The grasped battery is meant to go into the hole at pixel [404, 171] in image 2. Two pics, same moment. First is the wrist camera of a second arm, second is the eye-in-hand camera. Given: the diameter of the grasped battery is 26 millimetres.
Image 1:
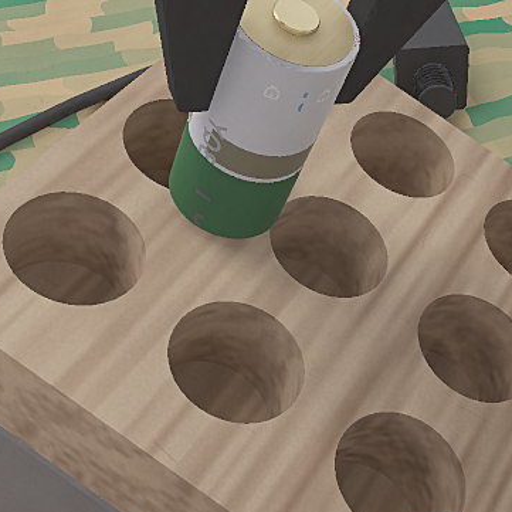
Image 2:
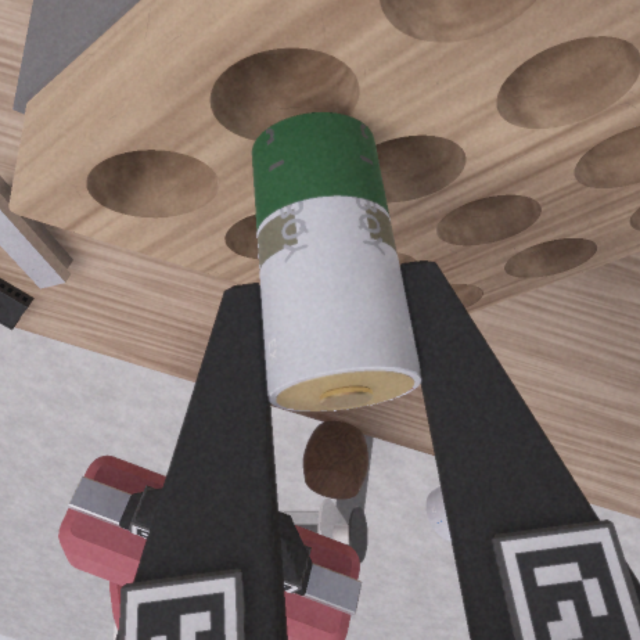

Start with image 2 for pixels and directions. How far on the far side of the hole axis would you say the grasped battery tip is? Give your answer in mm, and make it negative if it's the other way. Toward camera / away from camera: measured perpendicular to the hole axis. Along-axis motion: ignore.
-18

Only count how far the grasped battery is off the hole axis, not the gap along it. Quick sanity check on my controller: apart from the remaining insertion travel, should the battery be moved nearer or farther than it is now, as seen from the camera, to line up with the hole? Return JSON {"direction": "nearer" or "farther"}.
{"direction": "farther"}

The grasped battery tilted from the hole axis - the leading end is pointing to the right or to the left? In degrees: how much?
0 degrees

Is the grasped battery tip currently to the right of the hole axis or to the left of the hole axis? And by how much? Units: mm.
left, 19 mm

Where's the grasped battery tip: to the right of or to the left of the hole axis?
left
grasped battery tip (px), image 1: (225, 193)
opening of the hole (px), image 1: (329, 245)
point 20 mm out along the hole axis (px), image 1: (361, 189)
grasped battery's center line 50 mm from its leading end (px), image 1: (295, 19)
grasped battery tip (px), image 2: (313, 148)
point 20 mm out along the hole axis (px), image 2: (422, 249)
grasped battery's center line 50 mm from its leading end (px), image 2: (345, 393)
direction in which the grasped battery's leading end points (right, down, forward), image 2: [-0.11, -0.82, 0.56]
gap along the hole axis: 1 mm
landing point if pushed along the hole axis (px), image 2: (312, 143)
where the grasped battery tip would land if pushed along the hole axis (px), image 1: (224, 197)
